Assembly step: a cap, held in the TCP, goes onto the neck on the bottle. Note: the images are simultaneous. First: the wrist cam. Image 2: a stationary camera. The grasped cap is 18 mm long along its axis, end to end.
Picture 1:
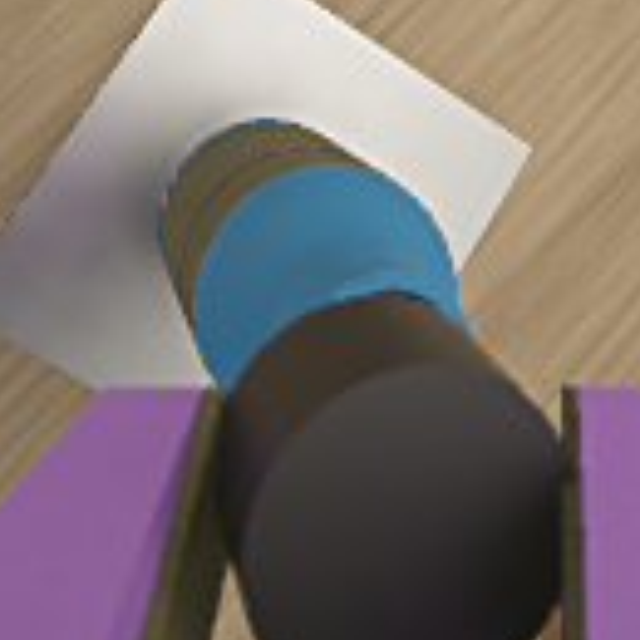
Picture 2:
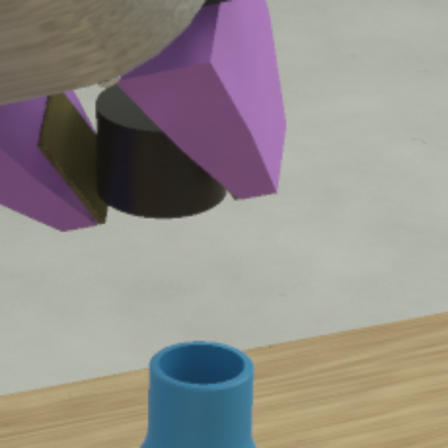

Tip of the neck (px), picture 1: (386, 368)
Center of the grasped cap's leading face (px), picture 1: (360, 444)
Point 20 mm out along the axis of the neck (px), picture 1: (435, 427)
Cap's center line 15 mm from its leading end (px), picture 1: (406, 523)
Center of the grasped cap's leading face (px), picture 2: (162, 189)
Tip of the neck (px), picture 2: (201, 364)
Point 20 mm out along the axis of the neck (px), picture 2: (204, 271)
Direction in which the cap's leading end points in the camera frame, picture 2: [-0.04, 0.87, 0.50]
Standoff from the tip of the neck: 33.5 mm
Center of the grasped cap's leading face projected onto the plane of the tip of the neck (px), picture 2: (158, 346)
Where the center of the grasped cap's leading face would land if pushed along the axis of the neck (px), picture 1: (292, 340)

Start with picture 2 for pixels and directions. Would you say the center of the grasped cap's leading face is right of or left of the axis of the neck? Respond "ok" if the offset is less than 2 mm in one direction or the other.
Left

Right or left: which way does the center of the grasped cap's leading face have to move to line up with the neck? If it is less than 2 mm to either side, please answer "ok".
Right

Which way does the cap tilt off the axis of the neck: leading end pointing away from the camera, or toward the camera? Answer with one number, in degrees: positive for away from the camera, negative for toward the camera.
3

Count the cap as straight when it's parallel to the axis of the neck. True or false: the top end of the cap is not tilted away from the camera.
True

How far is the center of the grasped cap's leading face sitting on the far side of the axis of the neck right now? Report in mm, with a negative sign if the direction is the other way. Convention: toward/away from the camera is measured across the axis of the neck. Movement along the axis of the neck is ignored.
7.1

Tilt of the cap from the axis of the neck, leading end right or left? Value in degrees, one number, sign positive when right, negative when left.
1

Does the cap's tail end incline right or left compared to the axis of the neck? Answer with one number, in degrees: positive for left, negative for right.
1

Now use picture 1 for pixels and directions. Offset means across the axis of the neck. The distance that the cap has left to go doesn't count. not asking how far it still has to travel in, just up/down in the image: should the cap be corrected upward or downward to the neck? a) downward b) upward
a
